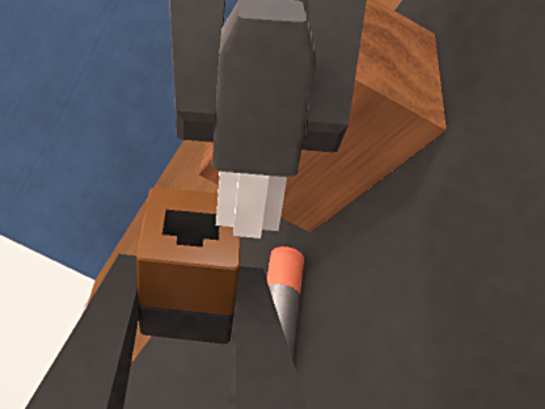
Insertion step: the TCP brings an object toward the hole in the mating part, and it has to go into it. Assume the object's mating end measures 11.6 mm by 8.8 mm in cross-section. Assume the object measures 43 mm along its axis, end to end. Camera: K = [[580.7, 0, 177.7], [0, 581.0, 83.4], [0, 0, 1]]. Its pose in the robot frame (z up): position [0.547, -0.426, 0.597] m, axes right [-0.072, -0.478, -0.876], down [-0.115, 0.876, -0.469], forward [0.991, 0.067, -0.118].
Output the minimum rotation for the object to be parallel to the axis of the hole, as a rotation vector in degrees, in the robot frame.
[0, -2, -3]
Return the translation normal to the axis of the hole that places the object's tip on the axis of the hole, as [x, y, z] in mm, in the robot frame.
[8.4, 0.6, 10.4]
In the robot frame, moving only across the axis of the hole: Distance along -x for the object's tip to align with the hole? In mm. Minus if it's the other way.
-8.4
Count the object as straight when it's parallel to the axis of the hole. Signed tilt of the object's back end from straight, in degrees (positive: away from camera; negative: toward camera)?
+3.6°
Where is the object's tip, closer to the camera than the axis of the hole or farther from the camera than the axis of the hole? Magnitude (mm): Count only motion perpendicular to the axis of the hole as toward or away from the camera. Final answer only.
closer, 7.6 mm
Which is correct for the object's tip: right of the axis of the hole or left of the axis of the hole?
right
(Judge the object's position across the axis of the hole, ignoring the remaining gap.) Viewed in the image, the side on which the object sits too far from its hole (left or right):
Right
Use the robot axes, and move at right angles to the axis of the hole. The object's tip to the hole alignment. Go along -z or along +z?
+z
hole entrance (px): (191, 224)
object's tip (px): (246, 216)
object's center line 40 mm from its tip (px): (269, 28)
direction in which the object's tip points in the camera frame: [-0.02, 0.85, 0.53]
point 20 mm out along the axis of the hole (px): (195, 155)
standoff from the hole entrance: 12.8 mm
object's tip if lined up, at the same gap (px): (193, 182)
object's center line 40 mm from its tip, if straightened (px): (270, 36)
